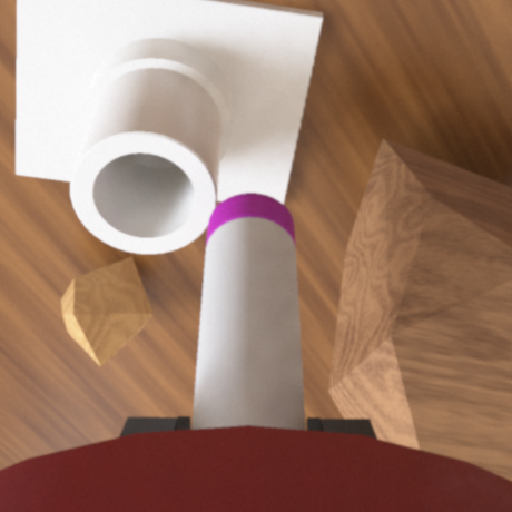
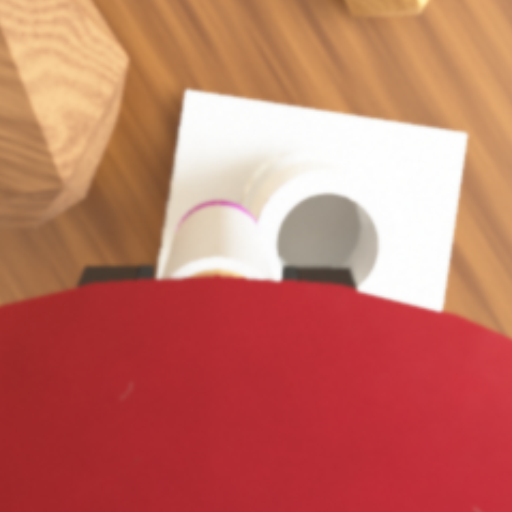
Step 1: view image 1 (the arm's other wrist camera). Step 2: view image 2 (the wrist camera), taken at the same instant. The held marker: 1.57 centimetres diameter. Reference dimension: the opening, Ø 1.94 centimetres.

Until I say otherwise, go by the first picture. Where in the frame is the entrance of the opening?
(144, 196)
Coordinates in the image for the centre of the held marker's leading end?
(251, 225)
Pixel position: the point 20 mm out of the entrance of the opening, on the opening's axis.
(131, 262)
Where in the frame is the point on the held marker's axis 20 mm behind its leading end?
(250, 296)
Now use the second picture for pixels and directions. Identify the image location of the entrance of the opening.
(328, 244)
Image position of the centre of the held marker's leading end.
(218, 244)
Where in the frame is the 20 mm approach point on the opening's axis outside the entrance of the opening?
(341, 263)
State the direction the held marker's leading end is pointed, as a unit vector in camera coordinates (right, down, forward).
[-0.02, 0.05, 1.00]
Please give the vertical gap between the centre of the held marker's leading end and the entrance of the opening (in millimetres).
7.4
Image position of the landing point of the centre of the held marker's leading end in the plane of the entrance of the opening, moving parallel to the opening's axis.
(218, 238)
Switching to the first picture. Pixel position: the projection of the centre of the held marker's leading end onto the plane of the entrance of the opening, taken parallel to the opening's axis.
(251, 202)
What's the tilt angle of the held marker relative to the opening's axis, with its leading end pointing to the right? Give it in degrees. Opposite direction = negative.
0.0
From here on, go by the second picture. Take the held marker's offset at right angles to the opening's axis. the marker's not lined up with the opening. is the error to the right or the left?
to the left
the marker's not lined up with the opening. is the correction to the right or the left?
to the right
